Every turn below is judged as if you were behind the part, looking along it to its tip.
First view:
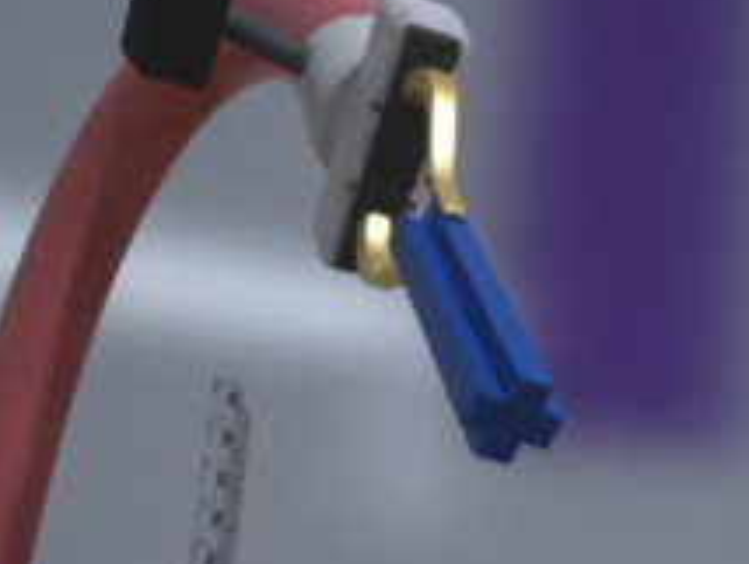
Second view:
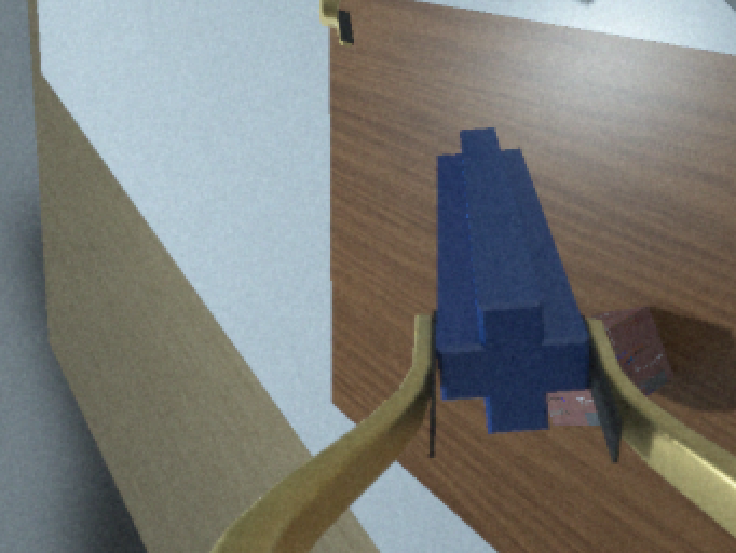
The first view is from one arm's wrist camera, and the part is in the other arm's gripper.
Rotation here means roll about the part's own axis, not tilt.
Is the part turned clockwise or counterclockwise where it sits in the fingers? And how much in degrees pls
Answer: 7 degrees counterclockwise
